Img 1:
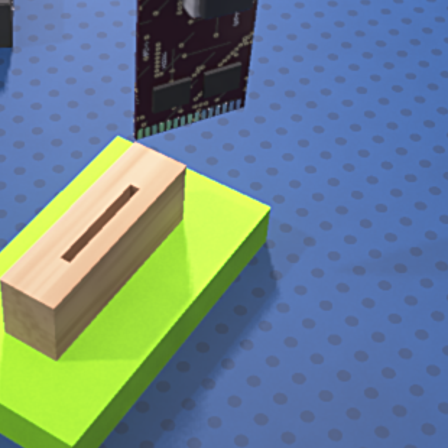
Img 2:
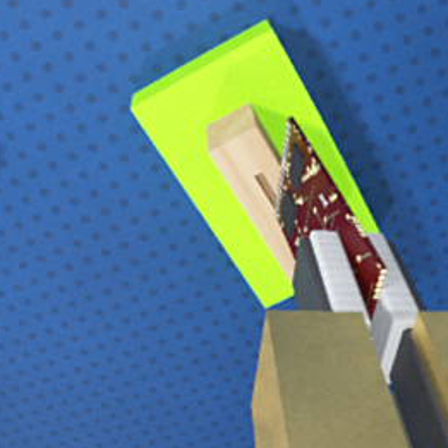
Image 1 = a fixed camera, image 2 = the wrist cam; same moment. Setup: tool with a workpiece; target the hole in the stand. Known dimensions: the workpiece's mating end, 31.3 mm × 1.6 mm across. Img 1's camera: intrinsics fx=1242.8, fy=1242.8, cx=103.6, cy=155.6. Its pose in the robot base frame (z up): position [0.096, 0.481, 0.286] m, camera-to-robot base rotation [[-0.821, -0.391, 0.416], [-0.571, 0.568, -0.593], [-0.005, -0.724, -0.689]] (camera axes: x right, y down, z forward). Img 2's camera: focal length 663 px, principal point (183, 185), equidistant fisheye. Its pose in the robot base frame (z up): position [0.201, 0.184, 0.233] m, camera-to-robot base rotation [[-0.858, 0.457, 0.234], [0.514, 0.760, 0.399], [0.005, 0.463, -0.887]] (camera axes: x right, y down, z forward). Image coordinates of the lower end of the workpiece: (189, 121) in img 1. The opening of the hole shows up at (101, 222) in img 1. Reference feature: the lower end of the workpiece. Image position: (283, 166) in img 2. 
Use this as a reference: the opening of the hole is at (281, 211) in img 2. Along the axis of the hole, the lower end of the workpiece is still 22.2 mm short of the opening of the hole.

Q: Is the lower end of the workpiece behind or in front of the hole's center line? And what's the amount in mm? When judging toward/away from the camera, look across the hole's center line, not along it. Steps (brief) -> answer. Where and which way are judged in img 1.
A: Img 1: leading end at (189, 121), hole at (101, 222)
Img 2: leading end at (283, 166), hole at (281, 211)
Let g be the gap along the axis, d the offset away from img 1's camera, and s the offset to the right in img 1
s ≈ 22.8 mm
In img 1 it looks 26.2 mm out along the axis: 0.69 g + 0.73 d - 0.04 s = 26.2
In img 2 it looks -12.3 mm out along the axis: 0.52 g - 0.59 d - 0.62 s = -12.3
Solving: g = 22.0 mm, d = 16.3 mm
So: Behind, 16.3 mm
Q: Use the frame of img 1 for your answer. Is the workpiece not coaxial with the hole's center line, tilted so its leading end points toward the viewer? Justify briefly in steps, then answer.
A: If it were straight, the workpiece would be seen about 48° from end-on
It's seen about 41° from end-on
Its back end leans 48 - 41 = 7° toward the viewer, so its leading end points away from the viewer
So: No
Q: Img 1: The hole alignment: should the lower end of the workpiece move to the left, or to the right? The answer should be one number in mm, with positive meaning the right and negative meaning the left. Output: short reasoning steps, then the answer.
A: Leading end at (189, 121), hole at (101, 222)
Gap along the axis ≈ 22.2 mm
Pushed straight in, it lands at (186, 181)
Its miss has a component of 83.8 px to the right
Scale that way ≈ 3.68 px/mm
Offset = 83.8 / 3.68 = 22.8 mm
So: -22.8
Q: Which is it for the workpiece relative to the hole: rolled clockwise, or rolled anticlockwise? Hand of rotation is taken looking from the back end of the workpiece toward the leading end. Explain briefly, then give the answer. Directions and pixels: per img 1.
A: Across its leading end, its midline runs from (134, 138) to (243, 105)
Matched to the hole, that would run from (156, 159) to (220, 85)
So it's rolled about 34° clockwise
So: Clockwise
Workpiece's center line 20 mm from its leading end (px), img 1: (193, 70)
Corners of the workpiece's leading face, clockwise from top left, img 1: (133, 136), (241, 103), (244, 107), (135, 140)
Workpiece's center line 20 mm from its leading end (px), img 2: (302, 203)
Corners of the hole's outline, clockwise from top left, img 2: (253, 176), (262, 171), (306, 245), (298, 249)
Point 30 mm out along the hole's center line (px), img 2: (294, 262)
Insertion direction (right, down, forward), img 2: [0.00, -0.46, 0.89]
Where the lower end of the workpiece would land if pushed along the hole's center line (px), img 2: (273, 135)
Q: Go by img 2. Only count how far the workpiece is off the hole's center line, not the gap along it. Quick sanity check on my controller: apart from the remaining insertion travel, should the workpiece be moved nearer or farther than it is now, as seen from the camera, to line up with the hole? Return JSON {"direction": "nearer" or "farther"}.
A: {"direction": "farther"}
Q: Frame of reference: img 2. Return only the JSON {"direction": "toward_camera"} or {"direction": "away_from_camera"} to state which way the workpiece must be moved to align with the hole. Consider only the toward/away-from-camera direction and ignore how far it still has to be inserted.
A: {"direction": "away_from_camera"}
